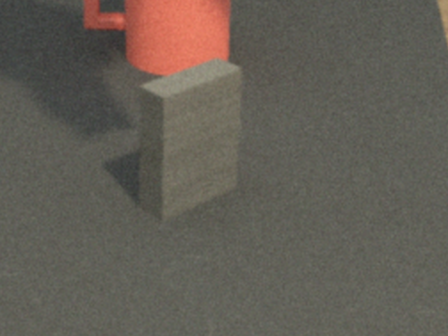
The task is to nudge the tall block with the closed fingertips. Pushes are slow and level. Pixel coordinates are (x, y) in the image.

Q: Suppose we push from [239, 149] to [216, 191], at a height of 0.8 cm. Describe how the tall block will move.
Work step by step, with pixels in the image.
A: In the image, it goes mostly down.
The center of mass is at [190, 139]. Projected to the push's height, it's at [189, 185].
The push's line passes right of the center of mass.
Pushing down, right of the center of mass, turns it clockwise.
Answer: It slides, and turns clockwise by about 55° (seen from above).
